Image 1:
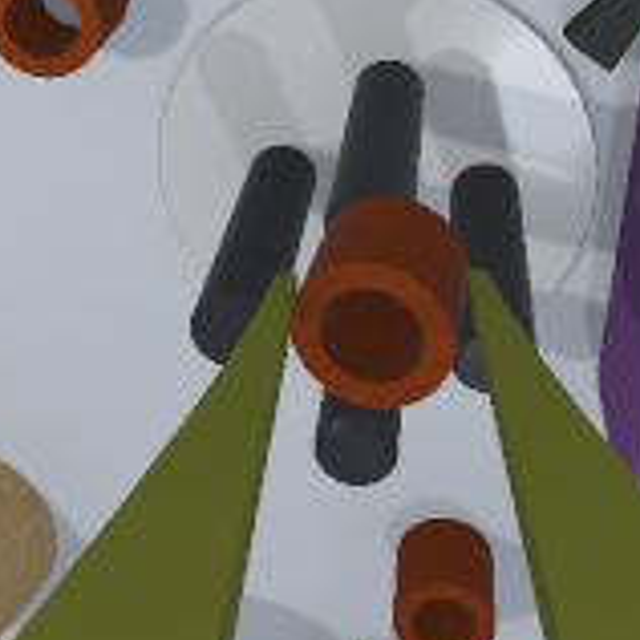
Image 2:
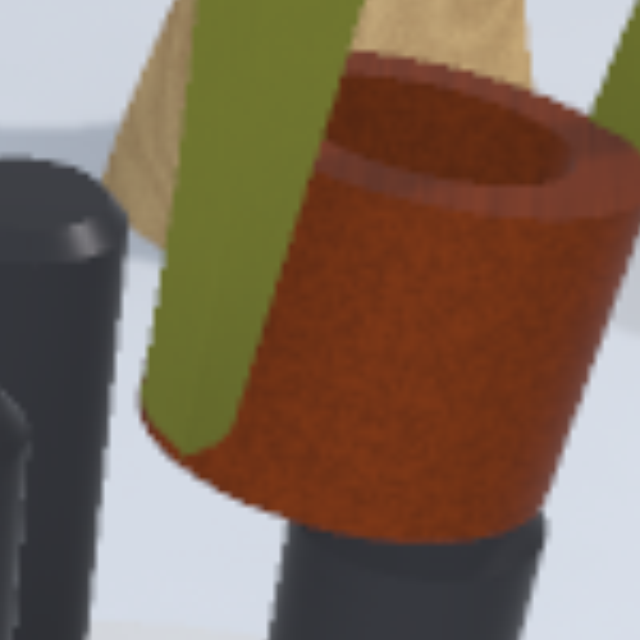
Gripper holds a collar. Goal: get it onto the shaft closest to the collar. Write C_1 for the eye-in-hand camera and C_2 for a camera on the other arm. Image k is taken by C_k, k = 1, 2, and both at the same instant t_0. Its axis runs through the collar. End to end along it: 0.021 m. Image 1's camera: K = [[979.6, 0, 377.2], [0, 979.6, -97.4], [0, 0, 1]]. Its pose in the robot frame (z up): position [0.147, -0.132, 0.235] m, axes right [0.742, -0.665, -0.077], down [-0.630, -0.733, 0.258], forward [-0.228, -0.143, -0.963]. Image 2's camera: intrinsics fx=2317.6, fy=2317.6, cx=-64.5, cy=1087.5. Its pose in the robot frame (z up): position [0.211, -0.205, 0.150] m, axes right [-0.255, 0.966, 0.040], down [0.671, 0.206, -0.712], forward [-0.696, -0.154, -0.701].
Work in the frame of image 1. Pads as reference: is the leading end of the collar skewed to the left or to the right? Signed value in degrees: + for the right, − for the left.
12

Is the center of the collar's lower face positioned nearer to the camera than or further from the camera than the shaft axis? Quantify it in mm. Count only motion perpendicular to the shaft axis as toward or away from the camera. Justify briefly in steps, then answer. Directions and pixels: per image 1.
Image 1: leading end at [394, 262], shaft at [368, 235]
Image 2: leading end at [341, 442], shaft at [423, 487]
Let g be the gap along the axis, d the offset away from image 1's camera, and s the offset to the right in image 1
s ≈ 5.7 mm
In image 1 it looks 4.1 mm out along the axis: 0.56 g + 0.83 d - 0.02 s = 4.1
In image 2 it looks 2.1 mm out along the axis: 0.88 g + 0.36 d - 0.32 s = 2.1
Solving: g = 3.3 mm, d = 2.9 mm
So: further, 2.9 mm

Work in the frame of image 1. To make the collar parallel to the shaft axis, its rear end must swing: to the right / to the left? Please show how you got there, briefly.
Leading end at [394, 262]
20 mm back along its center line: [372, 331]
If it were straight, that would be at [387, 333]
The difference has a component of 14.6 px to the left
At about 5.81 px/mm, that's 14.6 / 5.81 = 2.5 mm
Its rear end leans asin(2.5 / 20) = 7° that way, so its leading end points to the right
So: right

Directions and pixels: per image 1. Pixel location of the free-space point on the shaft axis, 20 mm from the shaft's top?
[358, 302]

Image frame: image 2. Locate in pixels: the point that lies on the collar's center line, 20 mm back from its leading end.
[424, 150]

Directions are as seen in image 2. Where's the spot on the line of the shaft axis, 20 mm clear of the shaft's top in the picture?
[482, 209]

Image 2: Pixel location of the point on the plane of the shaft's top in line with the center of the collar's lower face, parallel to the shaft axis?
[334, 484]

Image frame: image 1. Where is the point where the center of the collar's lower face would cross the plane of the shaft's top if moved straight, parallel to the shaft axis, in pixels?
[395, 252]

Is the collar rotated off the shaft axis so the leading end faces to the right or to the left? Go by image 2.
left

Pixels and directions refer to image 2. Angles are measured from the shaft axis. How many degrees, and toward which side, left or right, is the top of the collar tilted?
5 degrees, right

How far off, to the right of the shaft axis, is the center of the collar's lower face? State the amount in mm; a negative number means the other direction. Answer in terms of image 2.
-6.2

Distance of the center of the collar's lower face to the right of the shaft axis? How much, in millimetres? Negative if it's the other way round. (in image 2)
-6.2
